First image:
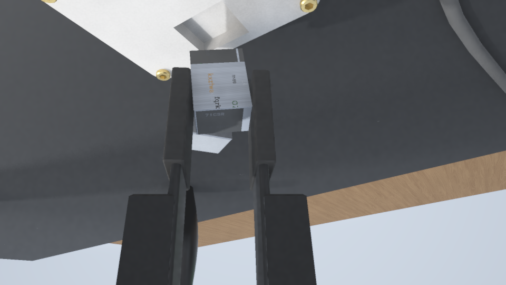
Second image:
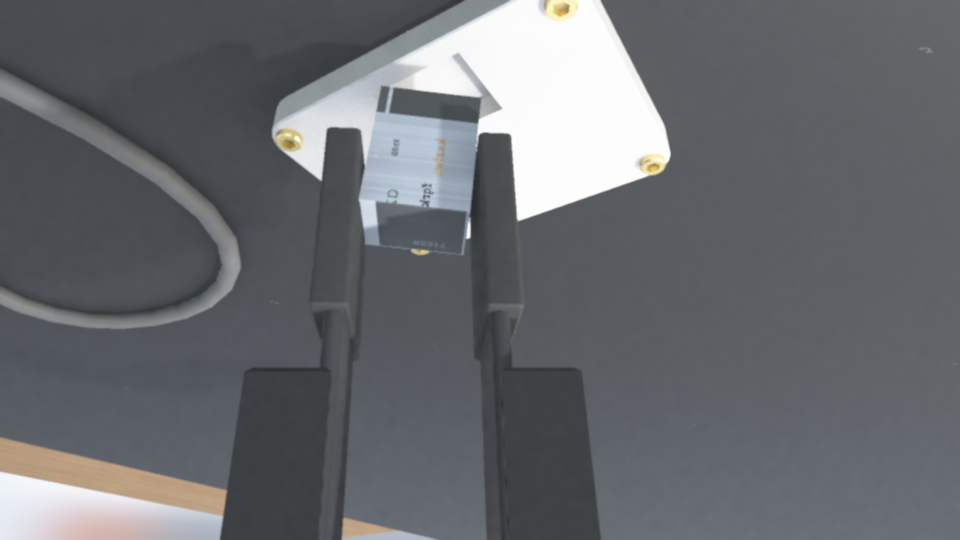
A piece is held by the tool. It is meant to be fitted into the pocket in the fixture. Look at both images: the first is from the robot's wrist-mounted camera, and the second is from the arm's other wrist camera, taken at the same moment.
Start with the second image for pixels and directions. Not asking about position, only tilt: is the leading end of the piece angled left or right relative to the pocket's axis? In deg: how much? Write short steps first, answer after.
Leading end at (430, 117)
20 mm back along its center line: (420, 190)
If it were straight, that would be at (427, 187)
The difference has a component of 7.1 px left
At about 4.79 px/mm, that's 7.1 / 4.79 = 1.5 mm
Its tail end leans asin(1.5 / 20) = 4° that way, so its leading end points right
Answer: 4 degrees right

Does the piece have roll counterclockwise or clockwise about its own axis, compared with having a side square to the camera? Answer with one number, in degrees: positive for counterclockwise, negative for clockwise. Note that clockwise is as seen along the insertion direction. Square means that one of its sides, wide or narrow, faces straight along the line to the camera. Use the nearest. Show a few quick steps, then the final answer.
Across its leading end, its midline runs from (383, 112) to (478, 123)
Square to the camera, that would run from (383, 109) to (477, 125)
So it's rolled about 4° counterclockwise
Answer: 4

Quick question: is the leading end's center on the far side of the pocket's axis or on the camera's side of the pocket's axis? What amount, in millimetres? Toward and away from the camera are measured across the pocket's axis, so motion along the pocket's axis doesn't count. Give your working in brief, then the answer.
The second image: leading end at (430, 117), pocket at (438, 102)
The first image: leading end at (216, 63), pocket at (211, 29)
Let g be the gap along the axis, d the offset away from the second image's camera, and s the offset to the right in the second image
s ≈ -1.6 mm
In the second image it looks 3.4 mm out along the axis: 0.7 g + 0.72 d + 0.01 s = 3.4
In the first image it looks 13.6 mm out along the axis: 0.72 g - 0.7 d = 13.6
Solving: g = 12.1 mm, d = -7.0 mm
Answer: 7.0 mm to the camera's side

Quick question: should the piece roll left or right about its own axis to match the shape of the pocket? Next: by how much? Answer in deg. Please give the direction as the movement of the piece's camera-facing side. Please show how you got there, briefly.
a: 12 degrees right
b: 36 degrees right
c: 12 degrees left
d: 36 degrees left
Across its leading end, its midline runs from (383, 112) to (478, 123)
Matched to the pocket, that would run from (393, 131) to (471, 102)
So it's rolled about 36° right
Answer: d

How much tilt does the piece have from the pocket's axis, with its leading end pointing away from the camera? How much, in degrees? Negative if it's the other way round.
-4

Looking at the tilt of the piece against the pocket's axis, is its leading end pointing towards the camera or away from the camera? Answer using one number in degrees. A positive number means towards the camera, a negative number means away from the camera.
4
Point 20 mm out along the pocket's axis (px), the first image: (212, 67)
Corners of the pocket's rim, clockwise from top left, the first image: (173, 27), (221, 0), (249, 32), (203, 54)
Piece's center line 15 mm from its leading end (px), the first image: (219, 91)
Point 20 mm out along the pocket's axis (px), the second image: (435, 165)
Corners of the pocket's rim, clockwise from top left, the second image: (371, 95), (458, 52), (503, 109), (421, 144)
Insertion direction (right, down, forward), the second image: [0.00, -0.85, 0.52]
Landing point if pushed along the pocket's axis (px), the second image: (432, 79)
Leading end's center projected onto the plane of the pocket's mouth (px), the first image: (215, 41)
